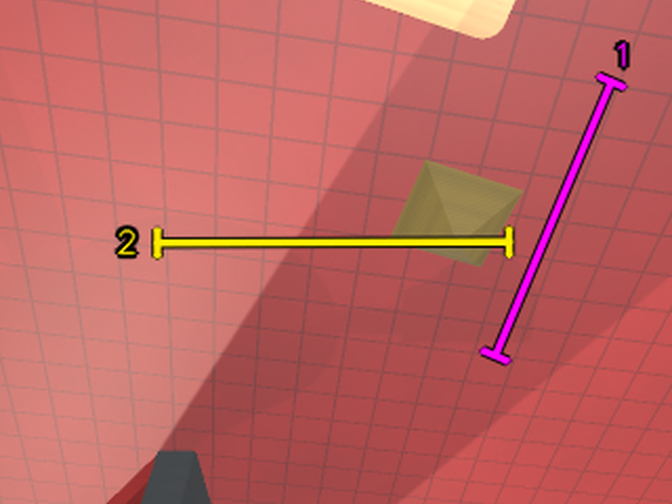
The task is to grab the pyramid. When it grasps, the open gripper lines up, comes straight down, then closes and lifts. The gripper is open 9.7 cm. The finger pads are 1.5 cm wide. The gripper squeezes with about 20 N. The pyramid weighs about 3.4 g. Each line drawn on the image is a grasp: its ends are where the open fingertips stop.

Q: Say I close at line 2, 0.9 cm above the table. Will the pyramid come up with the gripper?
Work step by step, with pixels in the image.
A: Open fingertips: (157, 243) and (509, 241)
Way in: clear.
The fingers overlap it by 0.3 cm from their tips.
They meet a corner or a slope.
That's too steep for friction to hold.
Answer: No.
